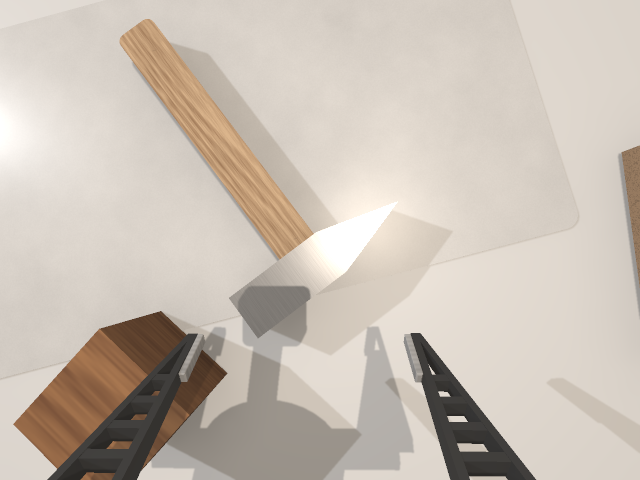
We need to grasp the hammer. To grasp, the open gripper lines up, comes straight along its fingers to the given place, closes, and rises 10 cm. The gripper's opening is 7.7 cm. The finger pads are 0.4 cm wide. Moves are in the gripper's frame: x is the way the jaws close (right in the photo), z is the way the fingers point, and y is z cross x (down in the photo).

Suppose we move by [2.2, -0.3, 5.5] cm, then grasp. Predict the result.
A finger hits the hammer on the way in.

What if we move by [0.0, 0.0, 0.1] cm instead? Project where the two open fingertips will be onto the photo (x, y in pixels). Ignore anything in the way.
[205, 336] and [403, 336]

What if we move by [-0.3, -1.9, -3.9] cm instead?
[133, 384] and [430, 385]

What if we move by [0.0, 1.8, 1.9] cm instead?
[224, 338] and [391, 338]

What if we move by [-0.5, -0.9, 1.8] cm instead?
[203, 291] and [384, 290]
